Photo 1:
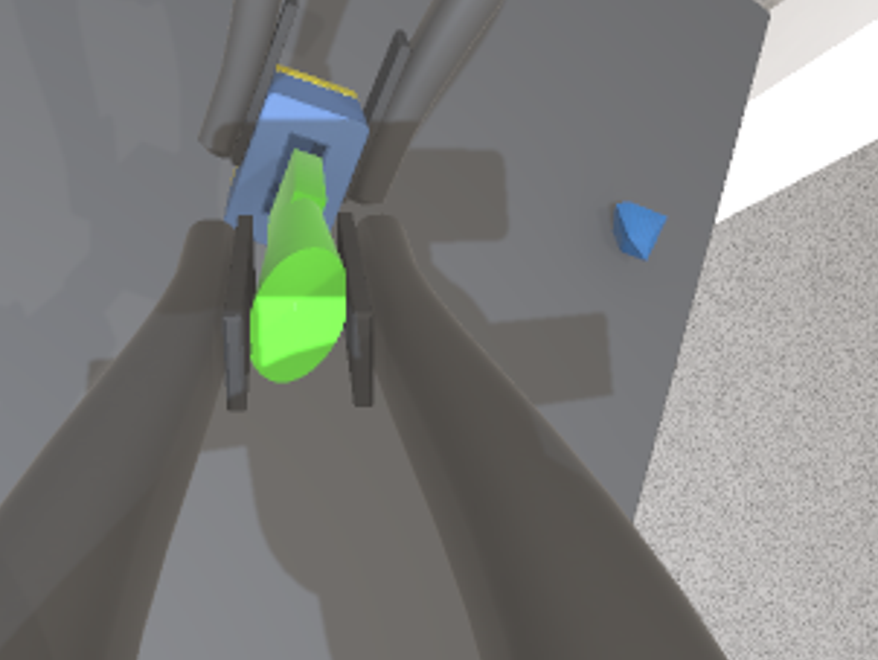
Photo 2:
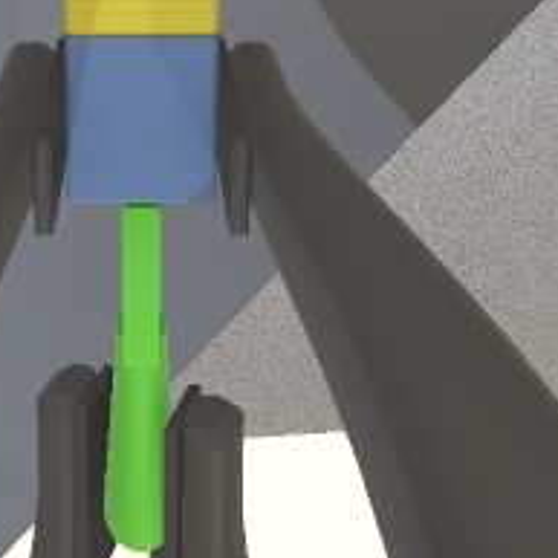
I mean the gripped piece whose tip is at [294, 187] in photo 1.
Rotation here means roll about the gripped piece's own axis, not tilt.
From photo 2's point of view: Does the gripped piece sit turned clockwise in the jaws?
no
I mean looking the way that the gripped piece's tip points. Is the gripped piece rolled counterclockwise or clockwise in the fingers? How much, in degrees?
21 deg clockwise
